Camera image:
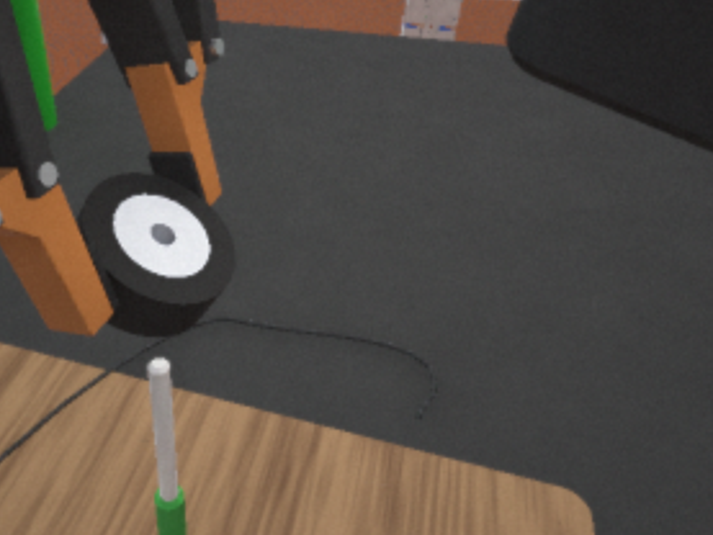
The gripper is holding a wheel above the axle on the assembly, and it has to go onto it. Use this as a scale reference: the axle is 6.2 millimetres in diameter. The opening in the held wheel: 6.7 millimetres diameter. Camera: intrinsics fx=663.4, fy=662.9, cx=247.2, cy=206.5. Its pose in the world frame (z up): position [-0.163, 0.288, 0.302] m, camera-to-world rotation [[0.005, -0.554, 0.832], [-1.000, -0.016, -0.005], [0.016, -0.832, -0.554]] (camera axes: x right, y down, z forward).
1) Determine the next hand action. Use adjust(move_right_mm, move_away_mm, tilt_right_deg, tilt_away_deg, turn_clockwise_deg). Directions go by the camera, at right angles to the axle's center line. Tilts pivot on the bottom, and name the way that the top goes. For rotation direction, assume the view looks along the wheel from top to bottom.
adjust(2.8, -0.8, -25, 15, 0)

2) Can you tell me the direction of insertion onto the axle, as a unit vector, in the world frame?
[0.00, 0.00, -1.00]

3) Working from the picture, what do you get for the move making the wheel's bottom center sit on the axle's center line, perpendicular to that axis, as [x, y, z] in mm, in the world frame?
[-0.2, -2.9, 0.0]

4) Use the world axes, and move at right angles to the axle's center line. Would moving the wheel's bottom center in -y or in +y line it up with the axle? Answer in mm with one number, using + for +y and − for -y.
-3
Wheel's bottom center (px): (139, 270)
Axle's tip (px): (158, 363)
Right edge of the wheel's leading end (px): (208, 282)
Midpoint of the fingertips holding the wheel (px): (145, 252)
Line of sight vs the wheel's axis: 43°
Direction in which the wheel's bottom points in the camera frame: [-0.48, 0.63, 0.61]
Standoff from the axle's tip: 33 mm
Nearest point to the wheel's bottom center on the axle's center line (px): (150, 271)
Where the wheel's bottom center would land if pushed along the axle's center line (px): (147, 362)
